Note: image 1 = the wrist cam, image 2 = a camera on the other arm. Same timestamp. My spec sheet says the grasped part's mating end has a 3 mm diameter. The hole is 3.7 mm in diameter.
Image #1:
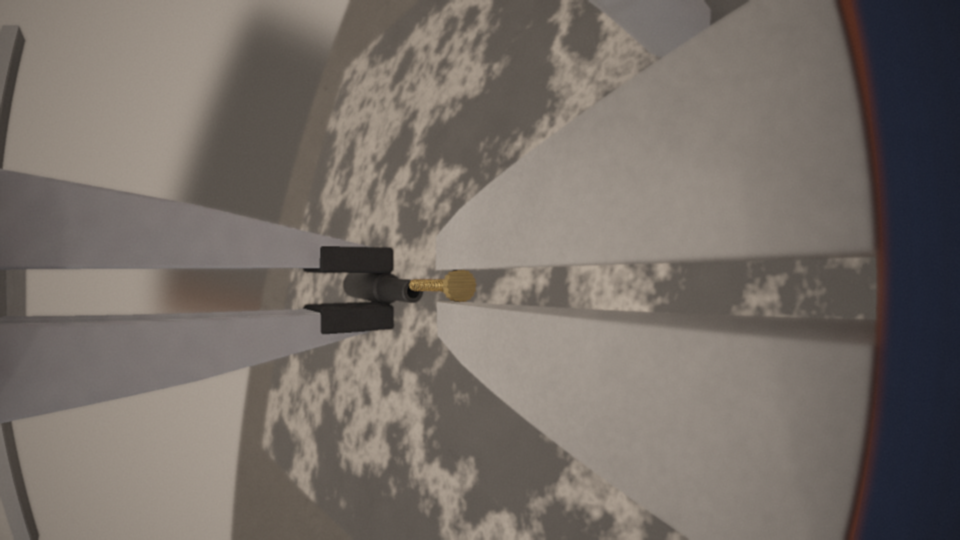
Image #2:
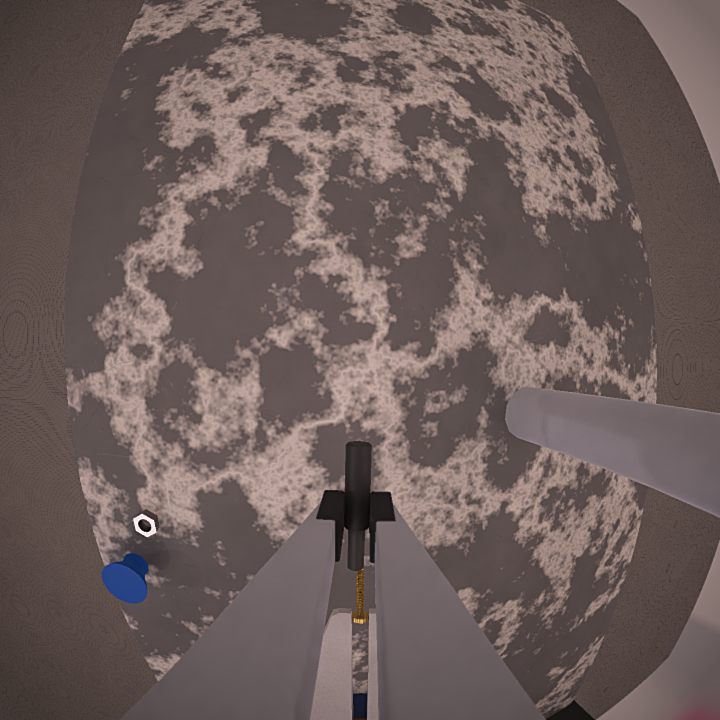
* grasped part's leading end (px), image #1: (414, 284)
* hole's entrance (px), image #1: (413, 291)
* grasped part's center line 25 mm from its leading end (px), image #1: (461, 285)
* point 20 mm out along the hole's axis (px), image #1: (450, 295)
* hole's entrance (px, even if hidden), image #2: (355, 567)
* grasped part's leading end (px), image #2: (360, 567)
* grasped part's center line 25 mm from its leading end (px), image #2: (360, 618)
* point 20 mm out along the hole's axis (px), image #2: (354, 607)
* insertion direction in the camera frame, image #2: [0.02, -0.99, 0.11]
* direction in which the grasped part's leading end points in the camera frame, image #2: [0.00, -0.99, 0.14]
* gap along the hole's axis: 0.2 mm
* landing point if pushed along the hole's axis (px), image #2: (360, 567)
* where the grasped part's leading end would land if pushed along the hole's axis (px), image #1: (414, 284)

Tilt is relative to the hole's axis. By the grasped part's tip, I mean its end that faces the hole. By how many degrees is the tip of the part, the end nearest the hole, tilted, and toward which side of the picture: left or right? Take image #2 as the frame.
1.5° to the left

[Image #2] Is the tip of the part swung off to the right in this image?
No.
